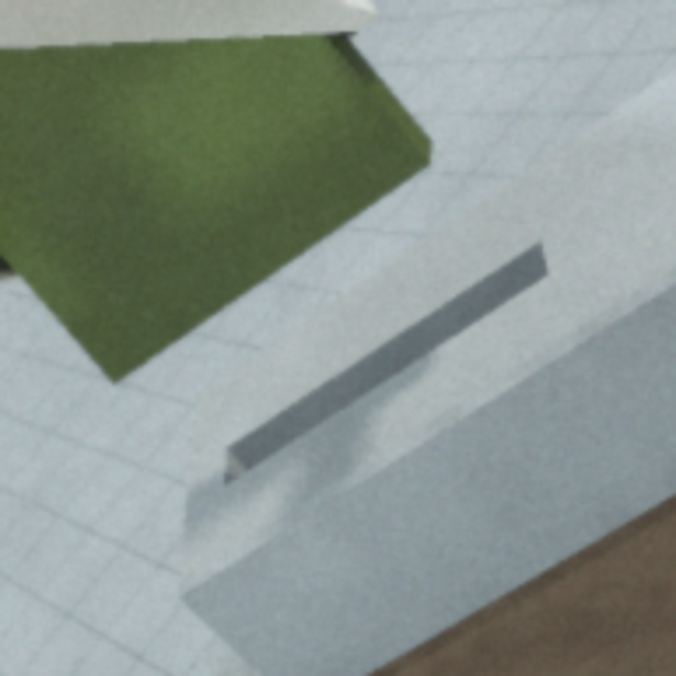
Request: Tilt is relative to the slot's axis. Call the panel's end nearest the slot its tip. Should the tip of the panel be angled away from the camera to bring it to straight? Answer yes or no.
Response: yes
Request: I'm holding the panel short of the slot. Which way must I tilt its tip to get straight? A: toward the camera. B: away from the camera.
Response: B
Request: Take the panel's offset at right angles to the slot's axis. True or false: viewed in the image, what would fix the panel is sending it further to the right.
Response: True
